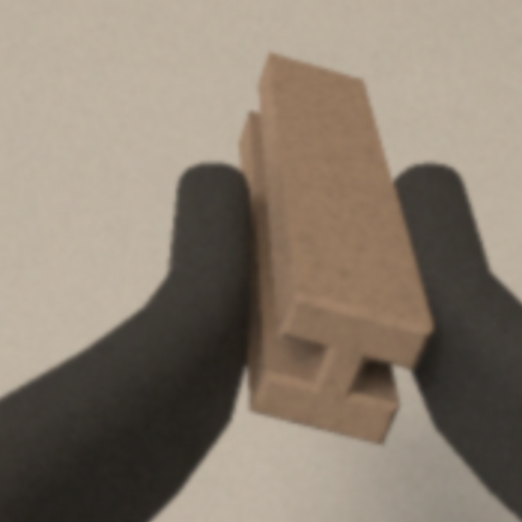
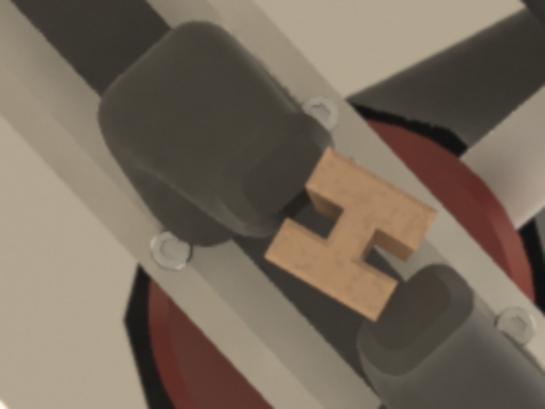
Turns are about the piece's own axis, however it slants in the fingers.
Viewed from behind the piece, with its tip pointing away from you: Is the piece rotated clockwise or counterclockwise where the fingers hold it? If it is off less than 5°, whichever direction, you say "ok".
Clockwise
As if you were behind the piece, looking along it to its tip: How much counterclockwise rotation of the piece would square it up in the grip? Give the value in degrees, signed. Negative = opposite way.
+17.2
